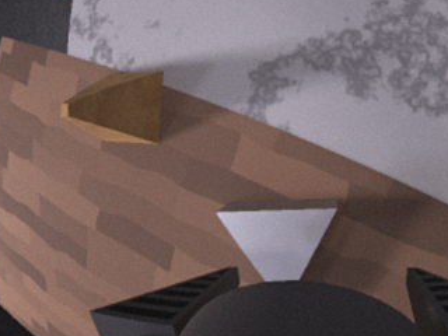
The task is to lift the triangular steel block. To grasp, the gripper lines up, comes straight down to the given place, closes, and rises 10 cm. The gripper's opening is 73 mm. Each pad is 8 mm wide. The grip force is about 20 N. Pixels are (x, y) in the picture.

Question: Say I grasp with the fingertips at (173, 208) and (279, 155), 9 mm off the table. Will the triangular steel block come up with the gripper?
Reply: No.
